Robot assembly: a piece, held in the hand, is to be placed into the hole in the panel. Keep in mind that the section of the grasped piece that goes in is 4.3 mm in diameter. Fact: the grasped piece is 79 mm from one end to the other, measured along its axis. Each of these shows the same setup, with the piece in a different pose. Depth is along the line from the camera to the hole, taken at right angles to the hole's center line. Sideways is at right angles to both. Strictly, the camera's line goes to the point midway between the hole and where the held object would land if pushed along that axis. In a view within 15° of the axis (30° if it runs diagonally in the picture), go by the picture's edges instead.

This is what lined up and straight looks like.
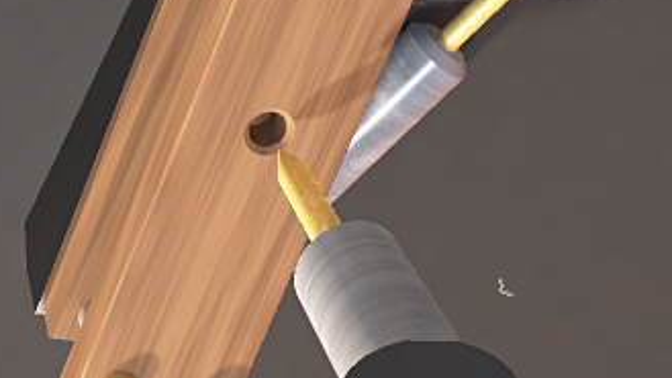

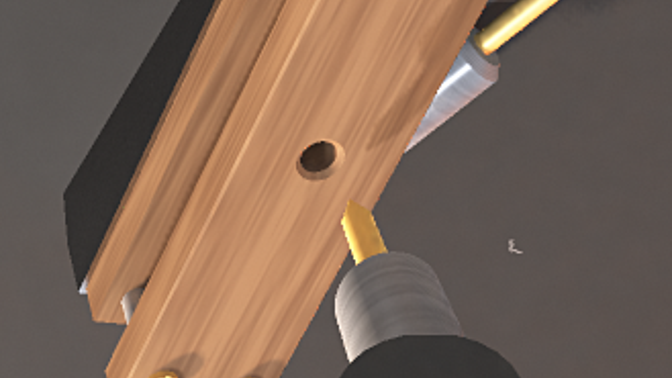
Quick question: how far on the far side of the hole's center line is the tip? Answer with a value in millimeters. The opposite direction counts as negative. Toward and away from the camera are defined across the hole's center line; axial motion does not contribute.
2.3
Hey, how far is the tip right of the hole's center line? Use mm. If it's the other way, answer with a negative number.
1.2

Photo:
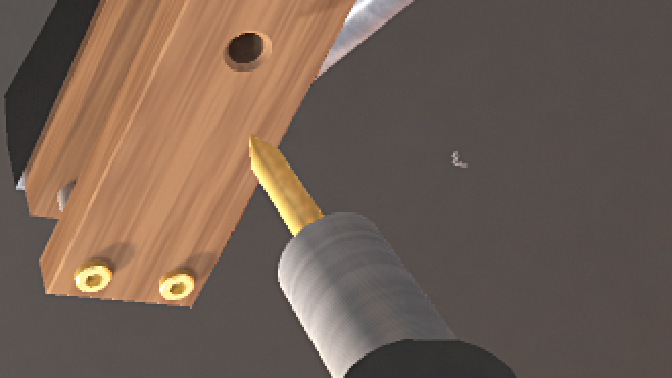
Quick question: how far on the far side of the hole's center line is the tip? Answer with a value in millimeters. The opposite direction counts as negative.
-1.2
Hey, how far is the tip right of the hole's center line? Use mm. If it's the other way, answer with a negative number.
-4.4

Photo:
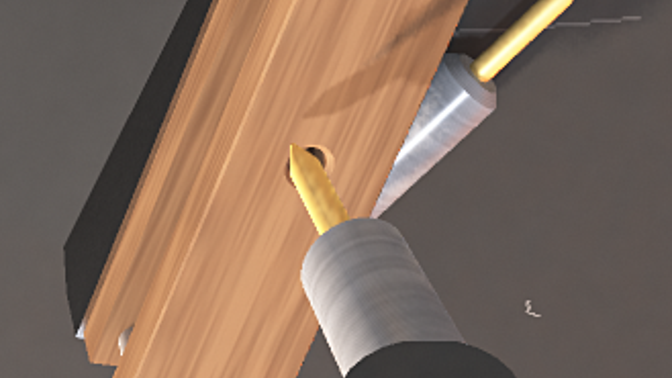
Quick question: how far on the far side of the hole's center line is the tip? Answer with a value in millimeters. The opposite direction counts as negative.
-8.0
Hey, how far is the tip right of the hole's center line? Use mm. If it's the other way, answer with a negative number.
-0.5

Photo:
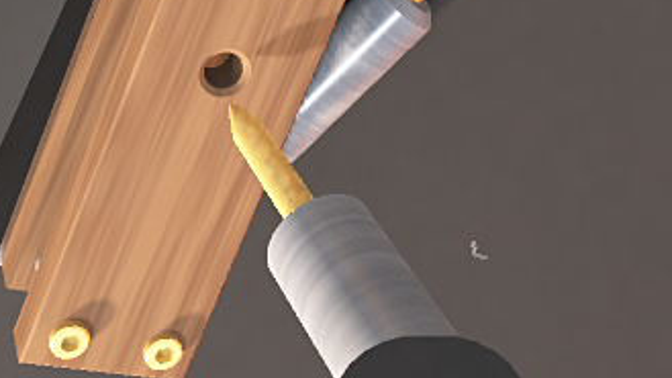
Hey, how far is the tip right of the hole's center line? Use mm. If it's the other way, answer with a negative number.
-1.4

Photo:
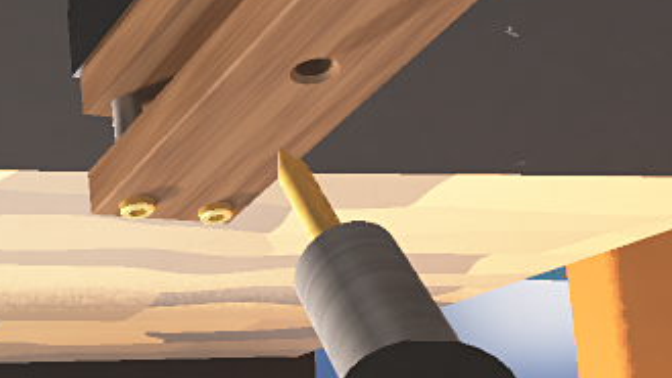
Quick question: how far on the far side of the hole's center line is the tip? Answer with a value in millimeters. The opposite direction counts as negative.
-1.2
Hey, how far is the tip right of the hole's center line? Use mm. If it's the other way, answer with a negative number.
-6.8

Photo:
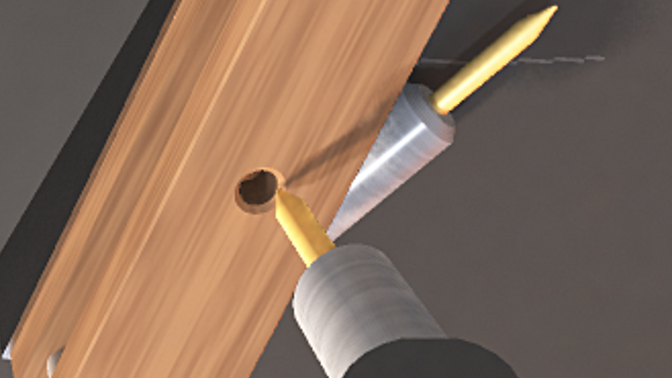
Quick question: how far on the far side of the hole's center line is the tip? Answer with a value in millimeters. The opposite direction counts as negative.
1.3
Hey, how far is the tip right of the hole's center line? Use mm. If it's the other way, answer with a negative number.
2.2

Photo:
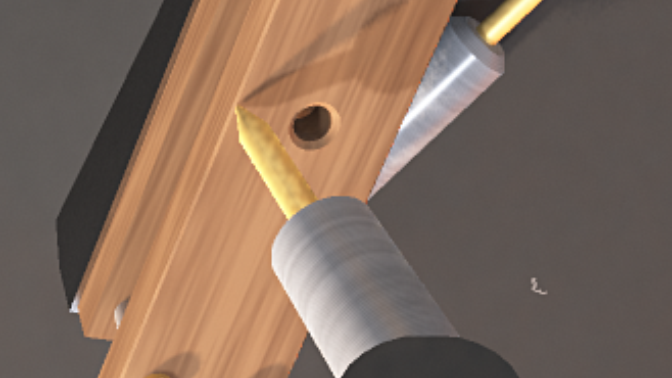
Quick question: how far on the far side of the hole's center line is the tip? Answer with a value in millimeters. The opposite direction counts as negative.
-9.3
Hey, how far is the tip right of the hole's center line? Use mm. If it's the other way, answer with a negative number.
-7.5
